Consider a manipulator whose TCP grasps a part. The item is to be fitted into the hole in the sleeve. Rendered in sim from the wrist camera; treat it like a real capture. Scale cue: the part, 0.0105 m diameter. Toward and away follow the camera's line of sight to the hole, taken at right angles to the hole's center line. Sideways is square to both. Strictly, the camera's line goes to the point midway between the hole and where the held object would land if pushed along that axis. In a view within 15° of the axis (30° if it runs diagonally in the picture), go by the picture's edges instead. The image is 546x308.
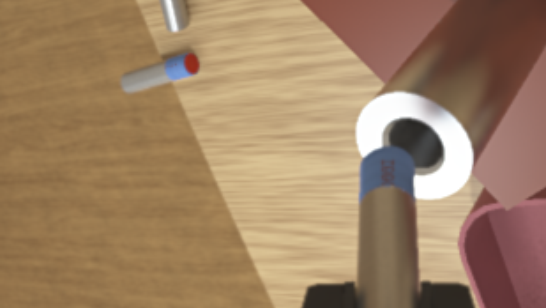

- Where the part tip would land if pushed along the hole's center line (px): (407, 139)

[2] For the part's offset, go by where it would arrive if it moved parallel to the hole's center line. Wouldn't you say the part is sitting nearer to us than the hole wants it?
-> Yes
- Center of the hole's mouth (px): (413, 147)
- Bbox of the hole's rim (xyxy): [386, 122, 440, 171]
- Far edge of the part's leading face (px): (376, 184)
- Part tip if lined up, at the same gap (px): (393, 174)
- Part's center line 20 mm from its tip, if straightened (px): (342, 228)
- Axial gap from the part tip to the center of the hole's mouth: 9.9 mm
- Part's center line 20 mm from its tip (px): (387, 237)

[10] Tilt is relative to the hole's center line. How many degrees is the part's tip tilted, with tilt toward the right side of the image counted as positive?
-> -22°
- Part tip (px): (387, 166)
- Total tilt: 24 degrees
